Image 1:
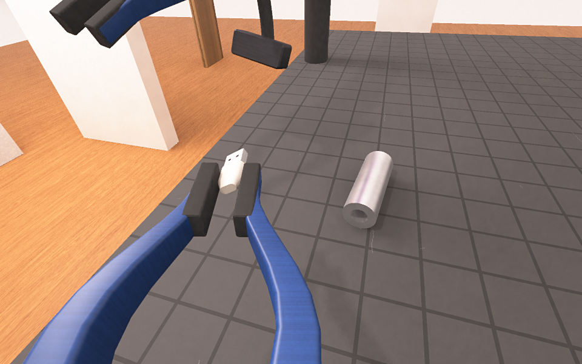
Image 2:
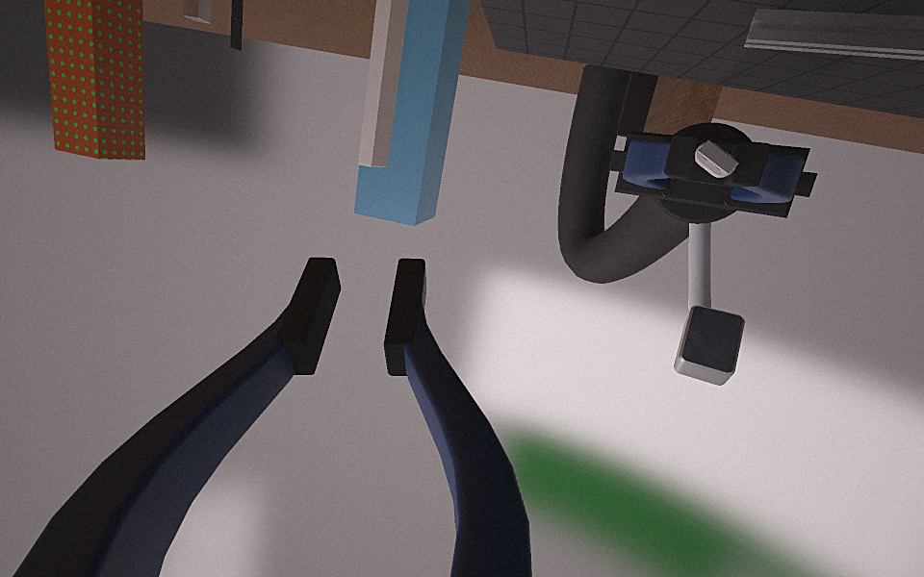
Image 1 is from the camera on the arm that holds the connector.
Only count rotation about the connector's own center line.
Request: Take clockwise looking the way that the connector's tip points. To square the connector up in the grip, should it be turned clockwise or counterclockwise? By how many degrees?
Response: Clockwise, 30°
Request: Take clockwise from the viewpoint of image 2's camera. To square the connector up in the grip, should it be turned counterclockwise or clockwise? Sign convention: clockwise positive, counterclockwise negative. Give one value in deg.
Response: -30
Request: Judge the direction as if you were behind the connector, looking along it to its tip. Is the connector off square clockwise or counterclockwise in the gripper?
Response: Counterclockwise
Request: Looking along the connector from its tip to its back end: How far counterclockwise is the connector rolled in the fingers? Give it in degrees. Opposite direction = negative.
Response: -30
